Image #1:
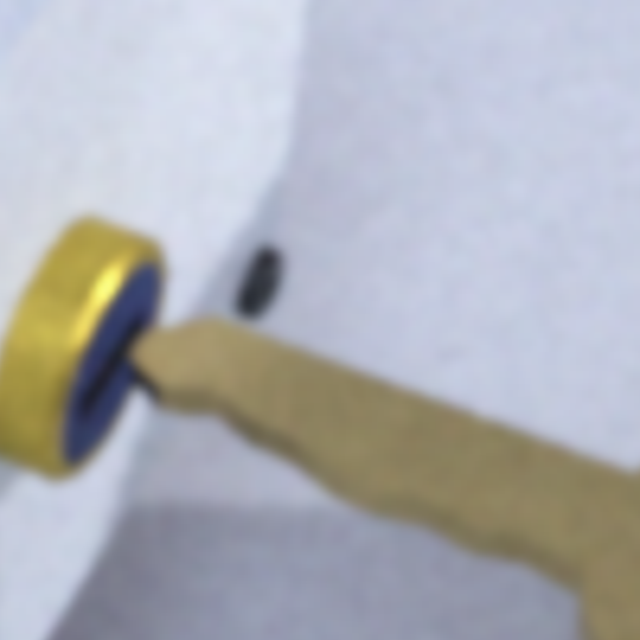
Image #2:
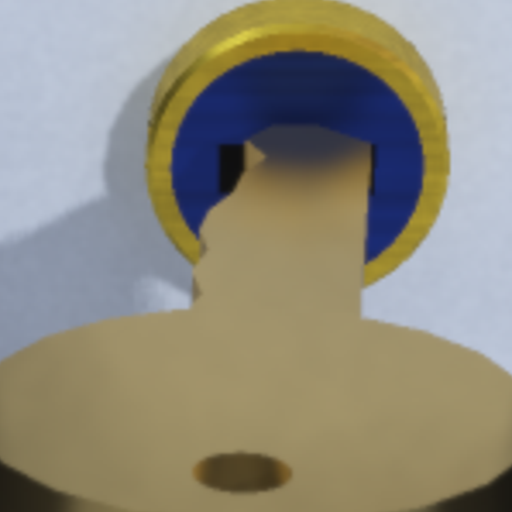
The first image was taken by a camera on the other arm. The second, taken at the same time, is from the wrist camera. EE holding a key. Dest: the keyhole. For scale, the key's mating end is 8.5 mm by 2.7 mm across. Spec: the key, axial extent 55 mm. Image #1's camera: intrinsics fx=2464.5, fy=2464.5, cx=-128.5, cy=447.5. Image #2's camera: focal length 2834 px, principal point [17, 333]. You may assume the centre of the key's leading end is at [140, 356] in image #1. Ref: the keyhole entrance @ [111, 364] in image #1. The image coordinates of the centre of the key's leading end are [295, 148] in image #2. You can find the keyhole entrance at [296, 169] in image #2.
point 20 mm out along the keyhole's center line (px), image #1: [395, 479]
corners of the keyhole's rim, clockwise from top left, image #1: [143, 303], [141, 333], [80, 426], [80, 396]
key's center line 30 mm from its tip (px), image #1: [581, 526]
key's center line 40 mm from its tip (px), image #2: [255, 420]
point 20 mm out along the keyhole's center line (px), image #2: [299, 321]
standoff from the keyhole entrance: 2.1 mm
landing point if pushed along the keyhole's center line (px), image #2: [295, 134]
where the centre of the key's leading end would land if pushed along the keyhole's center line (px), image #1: [111, 344]
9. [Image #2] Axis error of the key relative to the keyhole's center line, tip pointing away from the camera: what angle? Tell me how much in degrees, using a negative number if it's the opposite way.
5
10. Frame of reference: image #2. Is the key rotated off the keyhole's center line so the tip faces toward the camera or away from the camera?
away
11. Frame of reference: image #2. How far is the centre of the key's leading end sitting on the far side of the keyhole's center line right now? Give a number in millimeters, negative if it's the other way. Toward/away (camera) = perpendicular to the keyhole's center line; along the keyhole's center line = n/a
-2.1
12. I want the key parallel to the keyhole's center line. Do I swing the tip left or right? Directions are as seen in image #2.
left
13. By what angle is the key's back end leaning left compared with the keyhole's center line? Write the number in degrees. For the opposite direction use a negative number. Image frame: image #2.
3
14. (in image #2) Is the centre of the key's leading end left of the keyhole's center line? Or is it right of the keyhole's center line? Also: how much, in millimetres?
left, 0.1 mm
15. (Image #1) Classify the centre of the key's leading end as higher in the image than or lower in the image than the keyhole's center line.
higher
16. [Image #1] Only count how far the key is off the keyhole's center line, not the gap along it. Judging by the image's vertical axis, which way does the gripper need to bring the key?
Down
